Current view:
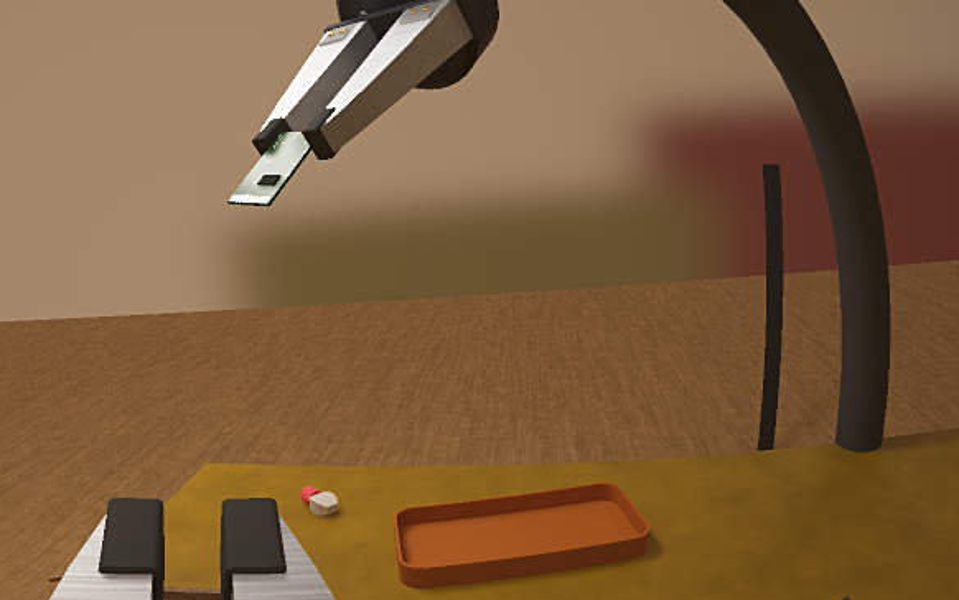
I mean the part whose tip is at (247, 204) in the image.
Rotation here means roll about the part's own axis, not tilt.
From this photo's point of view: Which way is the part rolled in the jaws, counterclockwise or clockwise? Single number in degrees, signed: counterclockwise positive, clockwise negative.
-6.6
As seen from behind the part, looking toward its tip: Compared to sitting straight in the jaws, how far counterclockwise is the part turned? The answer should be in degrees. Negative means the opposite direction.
6.6
